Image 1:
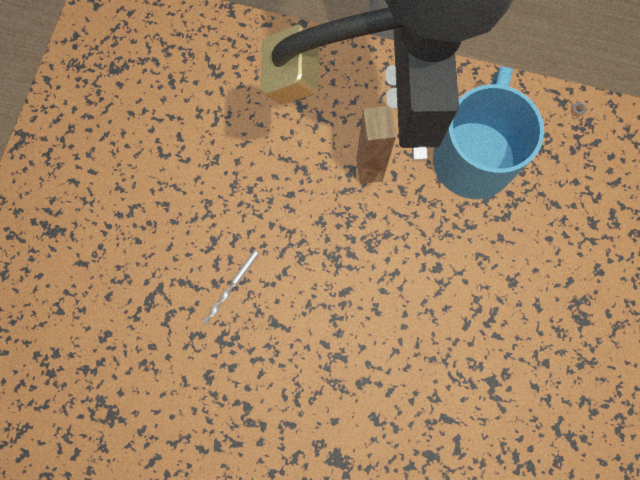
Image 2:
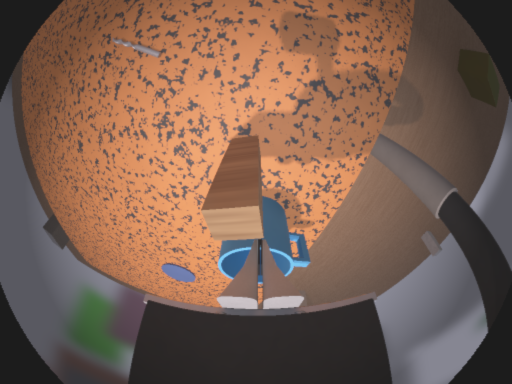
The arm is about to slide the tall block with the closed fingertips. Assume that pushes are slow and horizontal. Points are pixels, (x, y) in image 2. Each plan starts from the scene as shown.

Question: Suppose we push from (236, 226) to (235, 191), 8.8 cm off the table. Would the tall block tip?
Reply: Yes

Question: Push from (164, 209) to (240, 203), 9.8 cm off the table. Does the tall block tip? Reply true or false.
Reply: true
